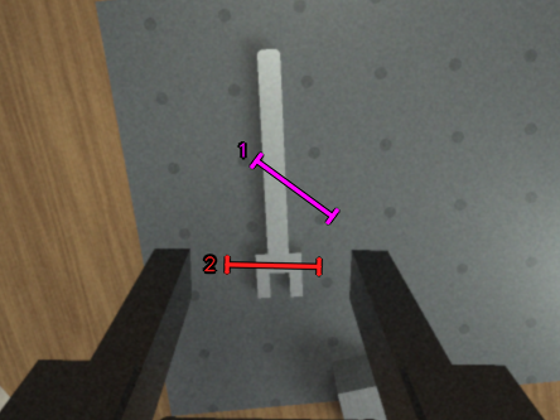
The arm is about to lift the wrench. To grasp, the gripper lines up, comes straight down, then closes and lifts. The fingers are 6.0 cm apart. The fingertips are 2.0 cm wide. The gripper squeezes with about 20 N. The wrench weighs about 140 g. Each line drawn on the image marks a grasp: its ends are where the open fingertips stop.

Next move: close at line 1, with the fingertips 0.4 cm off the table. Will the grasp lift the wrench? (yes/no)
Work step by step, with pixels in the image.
Open fingertips: [256, 160] and [332, 216]
Way in: a finger hits the wrench at [262, 149].
Answer: no
